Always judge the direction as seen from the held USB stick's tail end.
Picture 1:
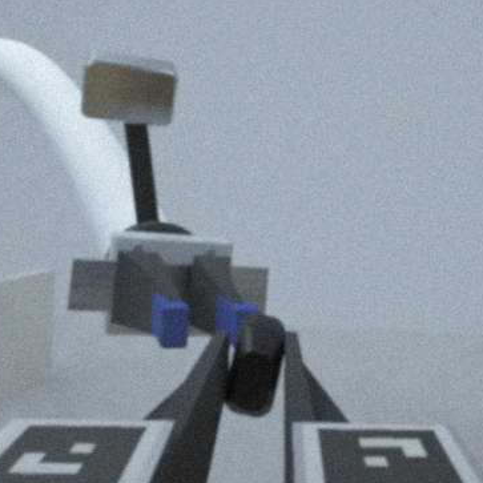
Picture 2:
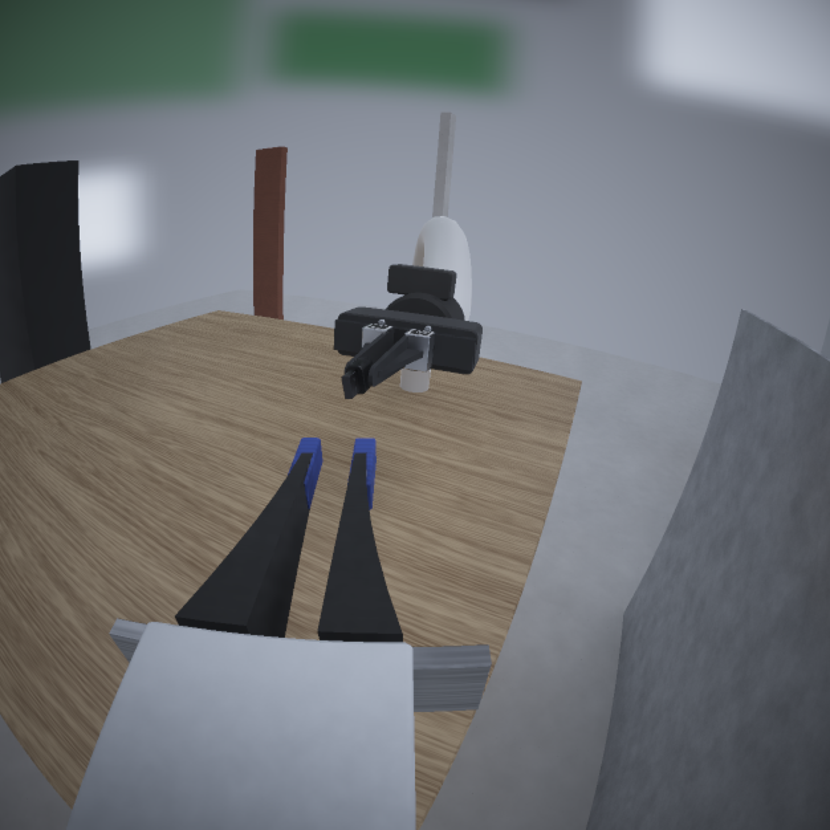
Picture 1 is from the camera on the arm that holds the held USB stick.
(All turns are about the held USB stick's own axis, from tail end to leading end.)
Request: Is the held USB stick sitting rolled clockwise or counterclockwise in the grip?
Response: Clockwise
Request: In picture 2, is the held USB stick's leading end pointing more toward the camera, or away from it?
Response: Toward
